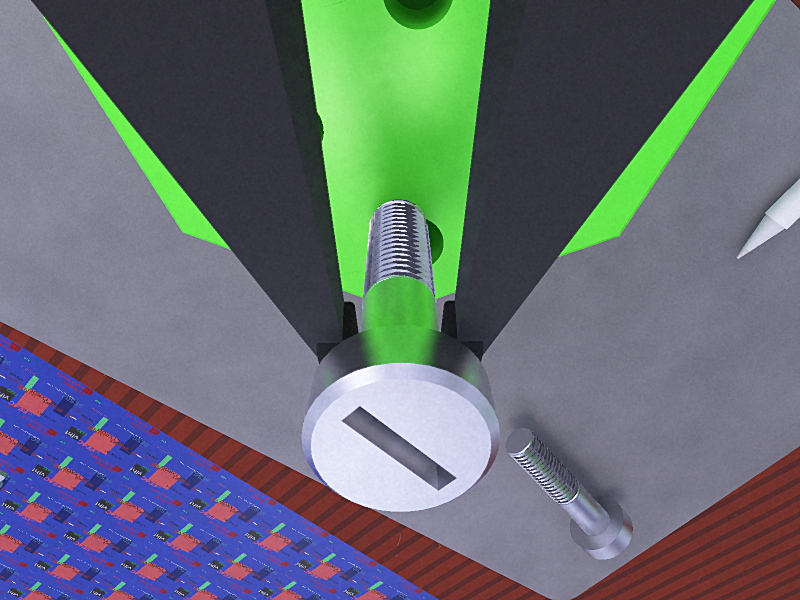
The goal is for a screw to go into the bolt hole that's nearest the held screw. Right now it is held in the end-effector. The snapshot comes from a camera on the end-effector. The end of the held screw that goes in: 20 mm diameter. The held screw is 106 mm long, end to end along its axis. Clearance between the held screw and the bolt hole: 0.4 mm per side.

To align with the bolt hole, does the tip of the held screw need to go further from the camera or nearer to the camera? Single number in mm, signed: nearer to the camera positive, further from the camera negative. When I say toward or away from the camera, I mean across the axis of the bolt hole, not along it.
-8.4
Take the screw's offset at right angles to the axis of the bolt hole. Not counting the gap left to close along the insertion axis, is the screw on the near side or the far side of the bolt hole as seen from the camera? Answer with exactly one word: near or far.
near
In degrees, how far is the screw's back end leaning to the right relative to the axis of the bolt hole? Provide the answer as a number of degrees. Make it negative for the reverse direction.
1
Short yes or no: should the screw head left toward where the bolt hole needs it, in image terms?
No
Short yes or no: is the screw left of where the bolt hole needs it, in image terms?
Yes
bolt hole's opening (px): (414, 244)
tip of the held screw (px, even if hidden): (398, 225)
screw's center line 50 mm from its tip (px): (399, 300)
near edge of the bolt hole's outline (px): (415, 216)
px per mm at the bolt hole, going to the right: 2.8
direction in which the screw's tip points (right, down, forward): [-0.01, -0.51, 0.86]
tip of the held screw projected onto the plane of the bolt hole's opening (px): (398, 221)
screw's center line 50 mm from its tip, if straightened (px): (394, 300)
